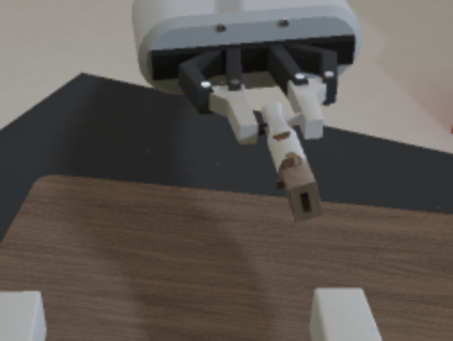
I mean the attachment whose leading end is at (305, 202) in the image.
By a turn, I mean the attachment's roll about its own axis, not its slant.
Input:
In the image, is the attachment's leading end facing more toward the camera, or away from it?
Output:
Toward
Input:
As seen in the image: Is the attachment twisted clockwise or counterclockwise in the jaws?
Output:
Counterclockwise
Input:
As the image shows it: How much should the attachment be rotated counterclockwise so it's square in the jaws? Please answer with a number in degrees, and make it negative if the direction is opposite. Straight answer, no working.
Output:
-14
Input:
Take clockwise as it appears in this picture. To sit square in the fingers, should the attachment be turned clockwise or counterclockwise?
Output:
Clockwise
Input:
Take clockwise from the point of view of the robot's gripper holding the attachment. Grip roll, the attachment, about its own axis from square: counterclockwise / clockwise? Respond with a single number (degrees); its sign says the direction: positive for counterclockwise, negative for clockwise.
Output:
-14
